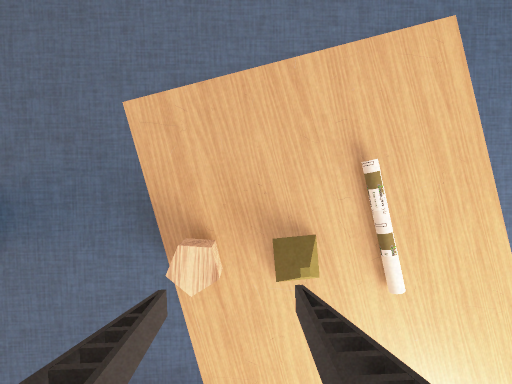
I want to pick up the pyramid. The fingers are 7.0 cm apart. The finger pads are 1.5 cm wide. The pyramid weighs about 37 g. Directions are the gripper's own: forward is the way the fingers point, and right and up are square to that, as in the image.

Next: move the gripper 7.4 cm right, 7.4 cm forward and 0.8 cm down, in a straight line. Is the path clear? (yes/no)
yes

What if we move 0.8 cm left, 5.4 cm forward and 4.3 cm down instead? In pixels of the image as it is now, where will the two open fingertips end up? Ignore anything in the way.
(178, 328) and (272, 325)

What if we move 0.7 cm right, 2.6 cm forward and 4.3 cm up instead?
(188, 217) and (298, 214)

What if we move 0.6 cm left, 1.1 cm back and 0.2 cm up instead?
(149, 309) and (287, 304)

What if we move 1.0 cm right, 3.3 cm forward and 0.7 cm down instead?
(196, 290) and (301, 286)

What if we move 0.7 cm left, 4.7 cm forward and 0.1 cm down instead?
(175, 276) and (273, 273)

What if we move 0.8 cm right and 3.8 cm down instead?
(184, 369) and (310, 364)

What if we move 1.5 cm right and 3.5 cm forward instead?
(204, 279) and (308, 275)

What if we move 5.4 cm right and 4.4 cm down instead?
(268, 377) and (392, 372)
